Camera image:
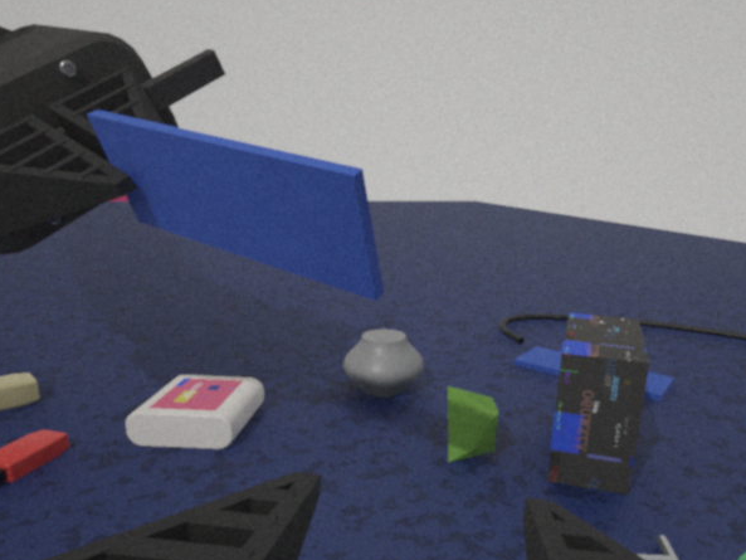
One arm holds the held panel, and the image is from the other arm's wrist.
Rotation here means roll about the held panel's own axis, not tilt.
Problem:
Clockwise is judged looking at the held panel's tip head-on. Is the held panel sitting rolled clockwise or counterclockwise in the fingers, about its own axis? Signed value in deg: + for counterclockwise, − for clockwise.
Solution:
-8.7
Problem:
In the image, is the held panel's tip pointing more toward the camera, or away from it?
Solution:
Toward
